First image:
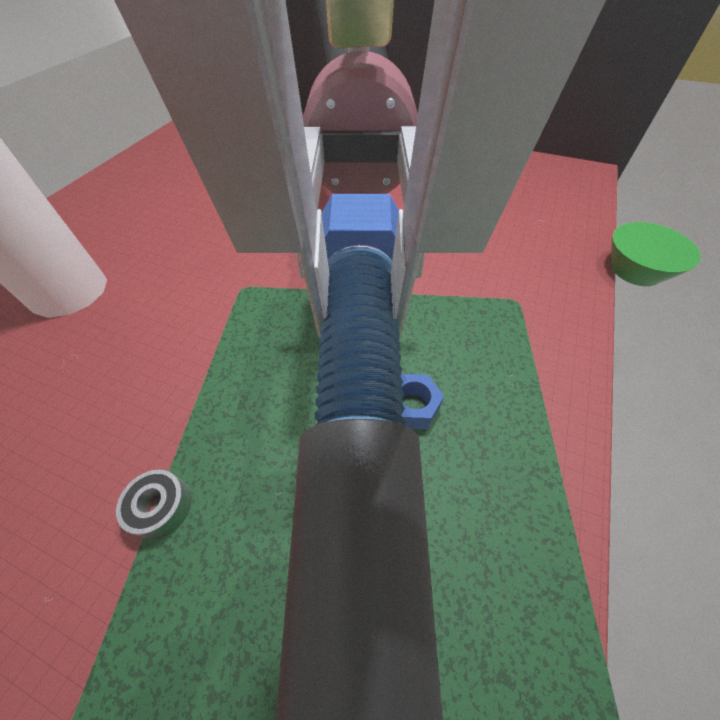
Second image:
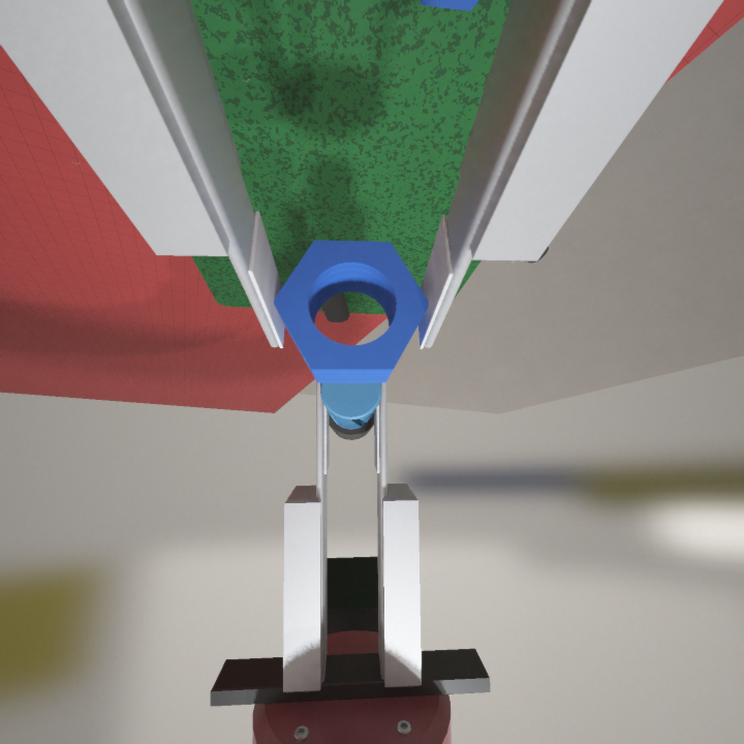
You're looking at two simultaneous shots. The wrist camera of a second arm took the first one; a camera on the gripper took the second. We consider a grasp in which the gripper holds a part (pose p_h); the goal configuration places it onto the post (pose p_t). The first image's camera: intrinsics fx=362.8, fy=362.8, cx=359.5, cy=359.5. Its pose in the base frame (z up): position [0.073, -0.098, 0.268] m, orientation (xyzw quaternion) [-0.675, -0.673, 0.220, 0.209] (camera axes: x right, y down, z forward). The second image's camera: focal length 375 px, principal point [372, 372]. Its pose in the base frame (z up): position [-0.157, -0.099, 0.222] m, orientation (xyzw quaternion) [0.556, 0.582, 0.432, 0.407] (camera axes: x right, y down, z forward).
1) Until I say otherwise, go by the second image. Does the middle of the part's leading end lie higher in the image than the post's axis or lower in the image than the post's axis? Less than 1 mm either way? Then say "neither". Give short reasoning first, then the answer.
Leading end at [351, 326], post at [351, 388]
Gap along the axis ≈ 18.4 mm
Pushed straight on, it lands at [351, 342]
Its miss has a component of 45.8 px toward the top of the picture
Scale that way ≈ 2.57 px/mm
Offset = 45.8 / 2.57 = 17.8 mm
=> Higher

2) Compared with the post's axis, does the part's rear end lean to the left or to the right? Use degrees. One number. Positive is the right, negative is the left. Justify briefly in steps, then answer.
Leading end at [351, 326]
20 mm back along its center line: [352, 303]
If it were straight, that would be at [351, 302]
The difference has a component of 0.9 px to the right
At about 3.54 px/mm, that's 0.9 / 3.54 = 0.3 mm
Its rear end leans asin(0.3 / 20) = 1° that way, so its leading end points to the left
=> 1
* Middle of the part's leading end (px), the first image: [360, 268]
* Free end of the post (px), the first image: [359, 271]
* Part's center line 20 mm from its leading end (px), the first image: [361, 234]
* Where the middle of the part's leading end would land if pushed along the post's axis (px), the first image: [360, 304]

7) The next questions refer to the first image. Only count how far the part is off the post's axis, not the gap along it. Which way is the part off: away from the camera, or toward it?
away

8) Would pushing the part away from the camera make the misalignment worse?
Yes
